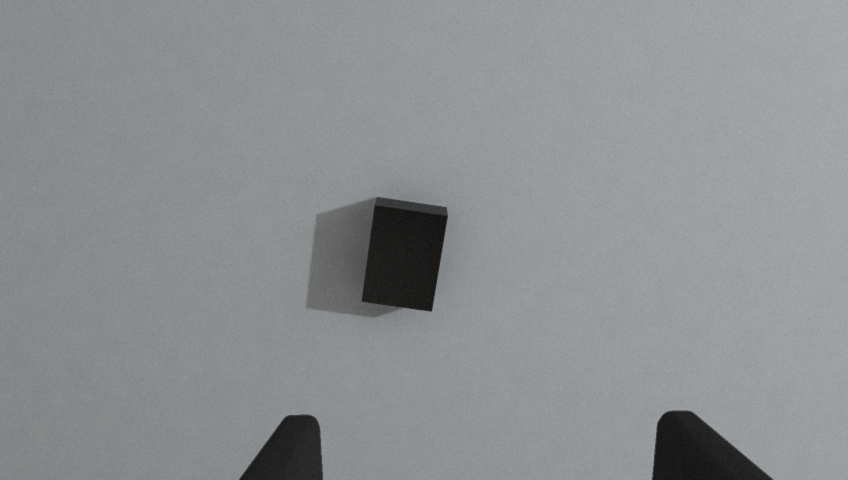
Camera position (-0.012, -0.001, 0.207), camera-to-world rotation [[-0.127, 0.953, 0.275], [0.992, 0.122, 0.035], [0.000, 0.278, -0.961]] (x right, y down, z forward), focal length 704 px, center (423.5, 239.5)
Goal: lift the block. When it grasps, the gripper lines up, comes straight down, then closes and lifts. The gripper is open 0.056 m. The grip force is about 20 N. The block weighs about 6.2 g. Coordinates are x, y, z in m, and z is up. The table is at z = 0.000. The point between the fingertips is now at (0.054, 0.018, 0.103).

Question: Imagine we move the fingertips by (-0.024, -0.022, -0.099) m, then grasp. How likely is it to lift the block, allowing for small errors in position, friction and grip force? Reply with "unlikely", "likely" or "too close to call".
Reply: too close to call

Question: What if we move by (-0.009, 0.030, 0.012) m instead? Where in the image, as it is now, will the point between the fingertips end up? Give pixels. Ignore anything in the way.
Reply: (701, 471)

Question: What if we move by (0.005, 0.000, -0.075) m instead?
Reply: (461, 314)

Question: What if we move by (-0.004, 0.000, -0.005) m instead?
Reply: (489, 418)

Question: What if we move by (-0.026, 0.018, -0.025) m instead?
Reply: (590, 278)
